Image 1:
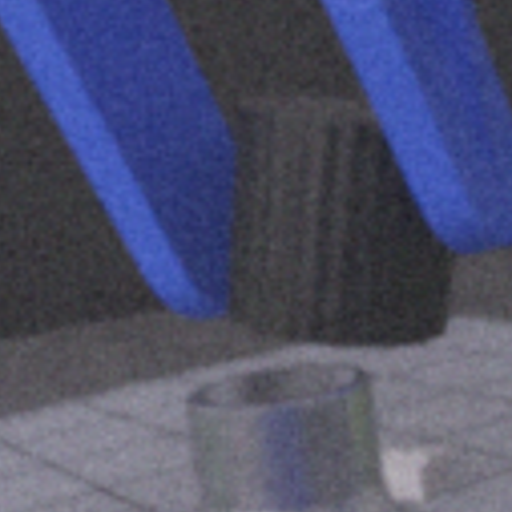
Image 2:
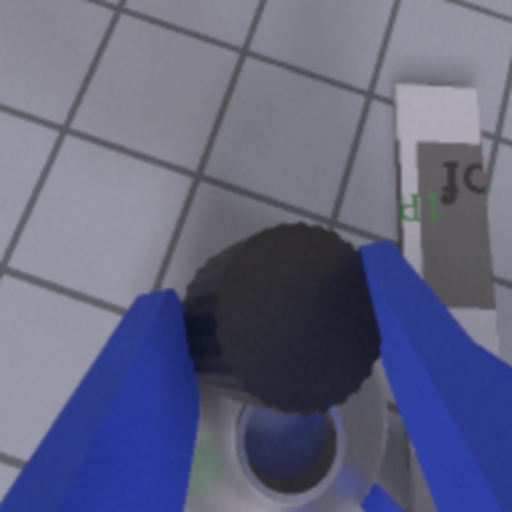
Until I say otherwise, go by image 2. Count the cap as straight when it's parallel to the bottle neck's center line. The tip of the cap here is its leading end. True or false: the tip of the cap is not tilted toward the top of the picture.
True
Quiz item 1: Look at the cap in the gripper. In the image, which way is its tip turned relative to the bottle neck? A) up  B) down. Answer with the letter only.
B
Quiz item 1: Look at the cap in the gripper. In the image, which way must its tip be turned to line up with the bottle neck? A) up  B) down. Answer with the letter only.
A
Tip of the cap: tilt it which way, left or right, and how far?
13° to the right
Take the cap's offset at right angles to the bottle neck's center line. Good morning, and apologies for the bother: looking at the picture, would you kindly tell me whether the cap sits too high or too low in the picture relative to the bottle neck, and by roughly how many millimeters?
Too high, by 18 mm
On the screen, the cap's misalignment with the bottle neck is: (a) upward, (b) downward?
(a) upward
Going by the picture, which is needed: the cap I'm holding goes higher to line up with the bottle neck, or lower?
lower
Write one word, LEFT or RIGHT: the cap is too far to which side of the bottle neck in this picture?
LEFT
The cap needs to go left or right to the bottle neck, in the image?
Right
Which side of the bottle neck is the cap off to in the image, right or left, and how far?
Left, 6 mm
